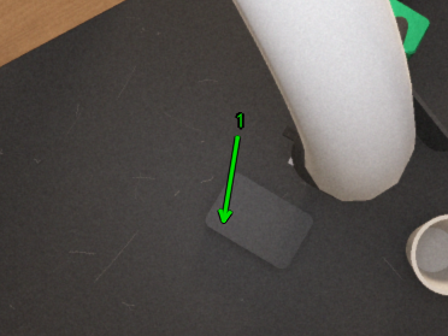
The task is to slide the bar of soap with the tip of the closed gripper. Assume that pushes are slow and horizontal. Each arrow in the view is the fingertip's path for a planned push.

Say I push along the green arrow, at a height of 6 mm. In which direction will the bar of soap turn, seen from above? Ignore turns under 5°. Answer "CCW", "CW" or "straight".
CCW
